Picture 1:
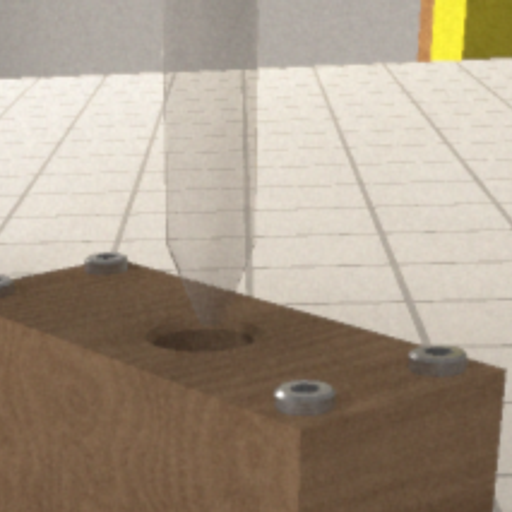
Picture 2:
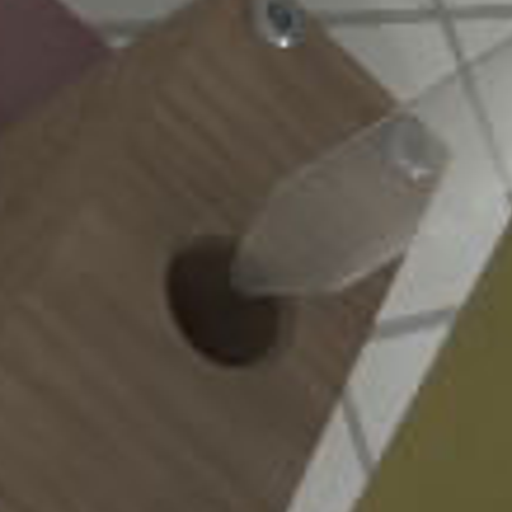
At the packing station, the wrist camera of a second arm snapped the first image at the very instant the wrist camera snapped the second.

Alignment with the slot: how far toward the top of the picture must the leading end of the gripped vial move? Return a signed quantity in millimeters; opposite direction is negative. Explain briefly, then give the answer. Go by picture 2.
Tip at [241, 278], slot at [231, 294]
Gap along the axis ≈ 1.6 mm
Pushed straight in, it lands at [230, 285]
Its miss has a component of 9.1 px toward the top of the picture
Scale that way ≈ 10.77 px/mm
Offset = 9.1 / 10.77 = 0.8 mm
Answer: -0.8
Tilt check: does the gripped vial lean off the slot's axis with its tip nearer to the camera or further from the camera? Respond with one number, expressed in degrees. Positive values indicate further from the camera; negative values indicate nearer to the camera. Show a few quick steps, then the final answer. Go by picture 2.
If it were straight, the gripped vial would be seen about 45° from end-on
It's seen about 45° from end-on
Its rear end leans 45 - 45 = 0°
Answer: 0
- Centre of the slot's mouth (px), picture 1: [204, 334]
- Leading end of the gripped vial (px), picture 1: [211, 323]
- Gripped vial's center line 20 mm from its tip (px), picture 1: [210, 159]
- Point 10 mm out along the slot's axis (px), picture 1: [203, 255]
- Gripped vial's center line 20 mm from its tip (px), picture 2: [386, 189]
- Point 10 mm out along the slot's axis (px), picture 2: [302, 251]
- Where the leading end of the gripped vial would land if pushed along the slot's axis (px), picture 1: [211, 335]
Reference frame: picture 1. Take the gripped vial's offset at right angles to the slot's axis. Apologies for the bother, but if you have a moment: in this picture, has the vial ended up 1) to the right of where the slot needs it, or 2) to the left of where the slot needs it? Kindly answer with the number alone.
1
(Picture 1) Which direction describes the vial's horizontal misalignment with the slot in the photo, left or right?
Right
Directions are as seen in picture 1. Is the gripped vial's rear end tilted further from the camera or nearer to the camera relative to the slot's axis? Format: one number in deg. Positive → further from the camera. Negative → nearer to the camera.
0
